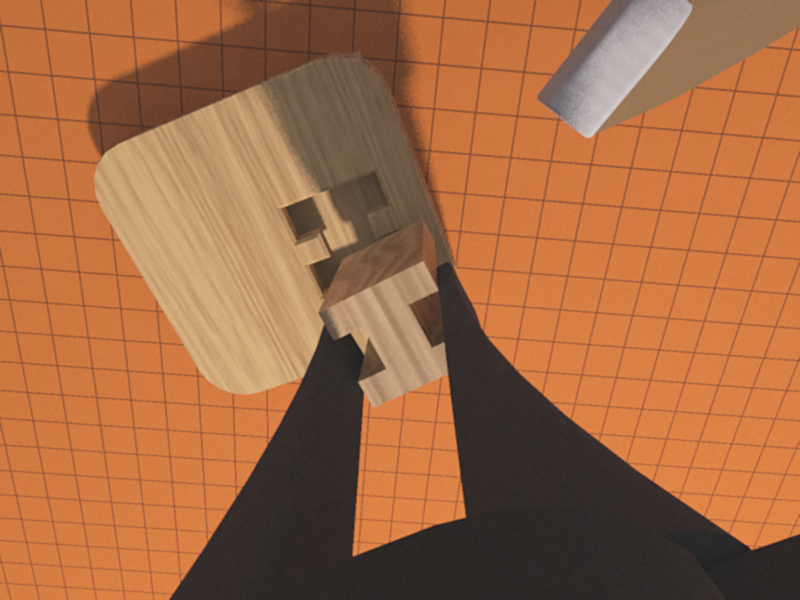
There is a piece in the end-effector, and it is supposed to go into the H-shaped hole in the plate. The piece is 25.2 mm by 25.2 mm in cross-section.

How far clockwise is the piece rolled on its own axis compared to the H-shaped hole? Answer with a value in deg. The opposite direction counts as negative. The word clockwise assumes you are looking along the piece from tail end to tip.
-6

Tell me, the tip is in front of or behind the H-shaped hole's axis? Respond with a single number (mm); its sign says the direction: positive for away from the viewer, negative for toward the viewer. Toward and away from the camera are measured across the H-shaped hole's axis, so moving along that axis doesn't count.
+8.9

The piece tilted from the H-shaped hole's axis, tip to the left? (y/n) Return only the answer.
no

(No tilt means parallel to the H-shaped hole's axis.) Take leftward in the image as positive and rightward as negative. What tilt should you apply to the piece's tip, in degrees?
2°

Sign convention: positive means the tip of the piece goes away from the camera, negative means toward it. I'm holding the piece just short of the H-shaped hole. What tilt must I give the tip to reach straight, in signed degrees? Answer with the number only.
-7

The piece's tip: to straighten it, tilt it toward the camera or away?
Toward, by 7°.

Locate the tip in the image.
[403, 277]

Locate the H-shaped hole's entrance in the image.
[347, 237]

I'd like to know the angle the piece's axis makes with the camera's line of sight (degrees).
16°

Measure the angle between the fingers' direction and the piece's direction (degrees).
8°

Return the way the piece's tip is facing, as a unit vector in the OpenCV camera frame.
[0.03, -0.31, 0.95]

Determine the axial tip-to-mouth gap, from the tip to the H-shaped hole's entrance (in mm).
3.6 mm

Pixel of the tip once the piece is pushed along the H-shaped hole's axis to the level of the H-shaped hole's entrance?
[403, 272]

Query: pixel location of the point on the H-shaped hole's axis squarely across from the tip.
[346, 241]

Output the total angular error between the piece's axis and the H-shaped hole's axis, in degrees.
7°
